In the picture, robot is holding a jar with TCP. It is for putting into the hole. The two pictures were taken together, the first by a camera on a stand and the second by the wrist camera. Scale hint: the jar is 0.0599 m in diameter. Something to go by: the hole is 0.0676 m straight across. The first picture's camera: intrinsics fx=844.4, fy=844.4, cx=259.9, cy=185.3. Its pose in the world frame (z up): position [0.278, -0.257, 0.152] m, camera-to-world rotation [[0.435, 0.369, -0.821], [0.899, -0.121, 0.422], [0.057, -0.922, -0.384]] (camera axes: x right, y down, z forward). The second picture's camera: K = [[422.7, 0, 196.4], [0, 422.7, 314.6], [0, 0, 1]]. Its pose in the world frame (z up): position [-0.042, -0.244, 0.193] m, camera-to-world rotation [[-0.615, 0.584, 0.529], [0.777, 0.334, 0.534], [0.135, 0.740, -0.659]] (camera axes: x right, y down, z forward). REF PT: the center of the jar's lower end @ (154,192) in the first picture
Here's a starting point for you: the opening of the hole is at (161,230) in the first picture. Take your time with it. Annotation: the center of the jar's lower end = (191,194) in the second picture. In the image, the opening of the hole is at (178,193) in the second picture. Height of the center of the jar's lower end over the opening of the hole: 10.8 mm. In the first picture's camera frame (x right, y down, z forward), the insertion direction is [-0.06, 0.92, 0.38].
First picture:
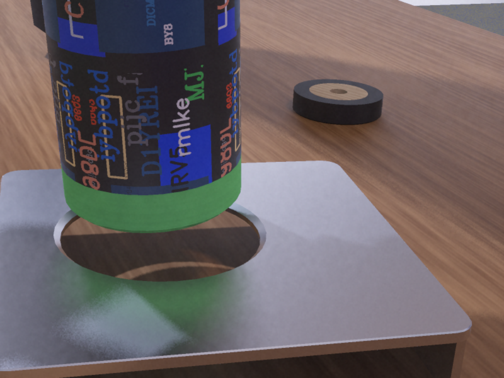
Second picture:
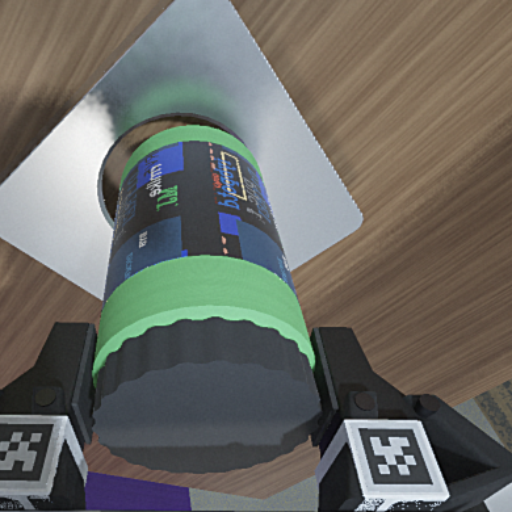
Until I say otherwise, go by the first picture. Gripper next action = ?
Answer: Swing the jar's rear end 4° to the right and 4° further from the camera, pivoting on its leading end. Shift the jar 7.3 mm nearer to the camera. Then guide it straight in.
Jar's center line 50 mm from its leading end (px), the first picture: (145,52)
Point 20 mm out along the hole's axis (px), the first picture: (162,175)
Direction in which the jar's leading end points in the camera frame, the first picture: [0.00, 0.89, 0.45]
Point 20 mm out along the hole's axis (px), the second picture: (183,220)
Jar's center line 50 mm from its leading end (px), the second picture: (197,272)
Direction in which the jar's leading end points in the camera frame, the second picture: [-0.04, -0.74, 0.68]
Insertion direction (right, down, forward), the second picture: [-0.13, -0.74, 0.66]
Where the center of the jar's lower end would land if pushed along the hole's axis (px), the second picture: (188,180)
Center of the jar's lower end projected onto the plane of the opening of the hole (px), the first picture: (153,220)
